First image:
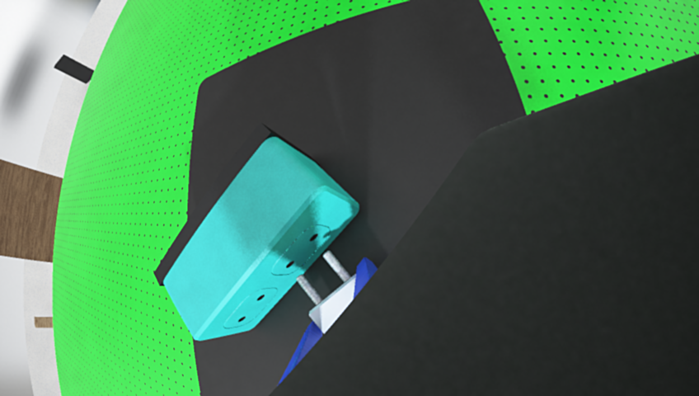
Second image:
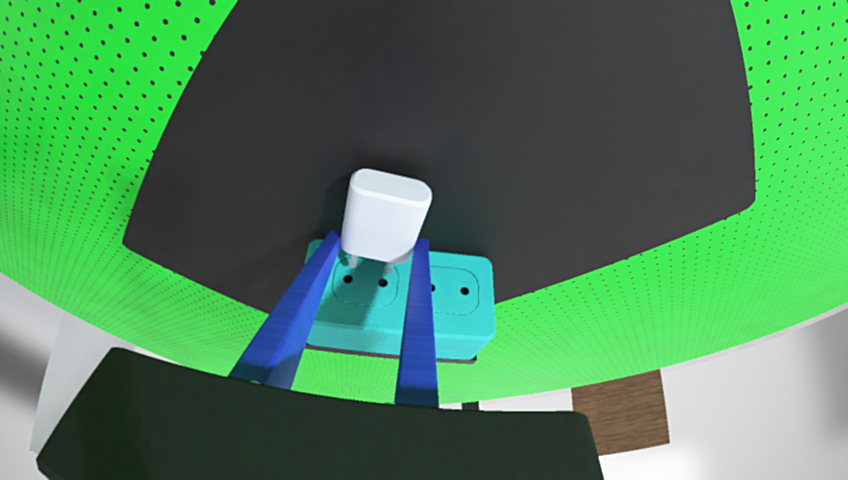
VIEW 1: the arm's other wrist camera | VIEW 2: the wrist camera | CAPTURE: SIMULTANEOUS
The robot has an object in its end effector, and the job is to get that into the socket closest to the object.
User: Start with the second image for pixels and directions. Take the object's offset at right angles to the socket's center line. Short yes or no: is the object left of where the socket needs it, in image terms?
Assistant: No

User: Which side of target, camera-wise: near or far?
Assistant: Far.

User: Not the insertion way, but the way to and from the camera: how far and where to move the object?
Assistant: 3.3 mm closer to the camera

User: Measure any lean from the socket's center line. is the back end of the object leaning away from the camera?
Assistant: yes

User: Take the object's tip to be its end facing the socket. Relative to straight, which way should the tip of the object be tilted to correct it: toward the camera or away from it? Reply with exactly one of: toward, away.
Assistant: away

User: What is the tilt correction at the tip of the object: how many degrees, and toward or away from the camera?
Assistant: 8° away from the camera

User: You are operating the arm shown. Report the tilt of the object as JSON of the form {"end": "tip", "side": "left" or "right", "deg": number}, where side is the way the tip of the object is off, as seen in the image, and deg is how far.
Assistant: {"end": "tip", "side": "left", "deg": 7}
